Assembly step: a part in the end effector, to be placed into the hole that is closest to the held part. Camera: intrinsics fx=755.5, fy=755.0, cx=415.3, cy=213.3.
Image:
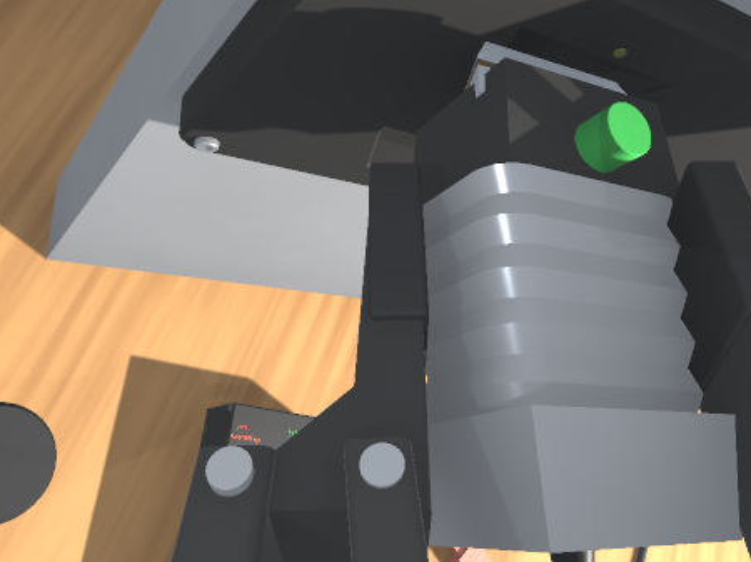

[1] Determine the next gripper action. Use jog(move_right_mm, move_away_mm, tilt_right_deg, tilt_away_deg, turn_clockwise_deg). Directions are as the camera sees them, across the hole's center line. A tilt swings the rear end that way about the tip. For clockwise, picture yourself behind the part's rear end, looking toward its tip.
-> jog(5.8, 3.4, -1, 2, 4)
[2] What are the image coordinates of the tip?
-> (529, 81)
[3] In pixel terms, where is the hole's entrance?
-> (565, 84)
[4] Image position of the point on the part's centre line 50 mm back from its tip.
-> (557, 384)
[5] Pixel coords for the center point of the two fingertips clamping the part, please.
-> (542, 218)
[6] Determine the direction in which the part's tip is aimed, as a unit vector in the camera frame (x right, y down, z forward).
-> [-0.02, -0.93, 0.36]
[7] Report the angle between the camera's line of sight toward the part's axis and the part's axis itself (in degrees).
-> 59.6°
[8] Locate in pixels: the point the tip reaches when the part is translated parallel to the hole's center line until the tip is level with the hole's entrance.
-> (529, 78)
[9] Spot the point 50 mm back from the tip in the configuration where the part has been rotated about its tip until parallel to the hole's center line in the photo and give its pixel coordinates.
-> (554, 385)
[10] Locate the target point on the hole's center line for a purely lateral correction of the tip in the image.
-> (565, 86)
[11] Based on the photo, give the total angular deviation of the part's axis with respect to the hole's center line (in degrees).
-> 1.8°
